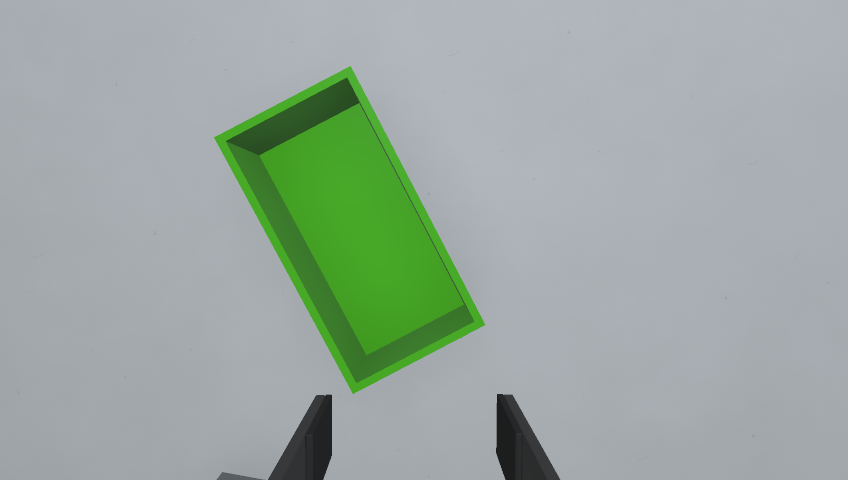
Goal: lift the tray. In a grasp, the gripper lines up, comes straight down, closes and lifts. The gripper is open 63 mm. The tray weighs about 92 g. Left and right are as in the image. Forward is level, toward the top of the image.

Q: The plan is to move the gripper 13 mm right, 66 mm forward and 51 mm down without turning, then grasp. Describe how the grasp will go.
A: It's held firmly, and lifts cleanly.

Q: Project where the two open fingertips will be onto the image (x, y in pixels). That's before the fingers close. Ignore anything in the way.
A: (376, 246) and (503, 246)

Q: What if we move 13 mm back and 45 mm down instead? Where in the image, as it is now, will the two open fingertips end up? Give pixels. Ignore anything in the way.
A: (350, 407) and (478, 407)

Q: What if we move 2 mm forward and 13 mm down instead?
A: (338, 405) and (490, 405)

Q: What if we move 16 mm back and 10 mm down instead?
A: (337, 451) and (491, 449)
